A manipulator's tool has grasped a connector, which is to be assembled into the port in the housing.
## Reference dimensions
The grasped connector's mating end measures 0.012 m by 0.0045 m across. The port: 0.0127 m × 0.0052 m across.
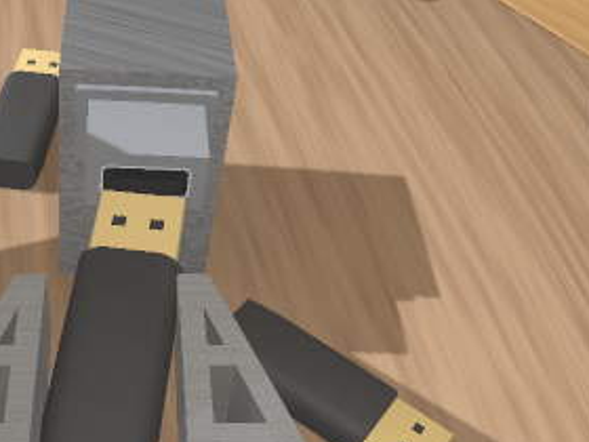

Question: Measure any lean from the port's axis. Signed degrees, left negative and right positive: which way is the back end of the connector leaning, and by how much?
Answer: -8.6°

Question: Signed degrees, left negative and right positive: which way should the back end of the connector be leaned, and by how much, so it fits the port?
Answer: +8.6°

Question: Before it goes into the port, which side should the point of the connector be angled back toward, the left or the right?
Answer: It should be angled back toward the left.

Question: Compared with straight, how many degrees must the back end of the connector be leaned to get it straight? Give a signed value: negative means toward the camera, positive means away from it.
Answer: -4.6°

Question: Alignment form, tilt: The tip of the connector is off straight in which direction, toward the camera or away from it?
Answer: The tip is off straight by 4.6° toward the camera.

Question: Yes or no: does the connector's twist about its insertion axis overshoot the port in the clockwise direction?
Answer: No

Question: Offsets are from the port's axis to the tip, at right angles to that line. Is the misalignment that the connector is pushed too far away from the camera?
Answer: No

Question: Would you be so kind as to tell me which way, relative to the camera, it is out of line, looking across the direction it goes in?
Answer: Toward the camera
